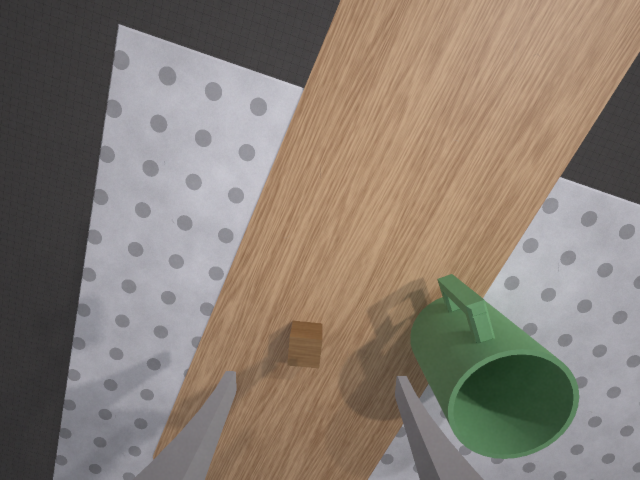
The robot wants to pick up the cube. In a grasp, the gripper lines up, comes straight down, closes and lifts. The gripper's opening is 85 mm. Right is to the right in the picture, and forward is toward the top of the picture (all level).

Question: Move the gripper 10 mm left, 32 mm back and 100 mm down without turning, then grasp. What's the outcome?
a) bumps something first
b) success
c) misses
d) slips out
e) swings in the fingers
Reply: b
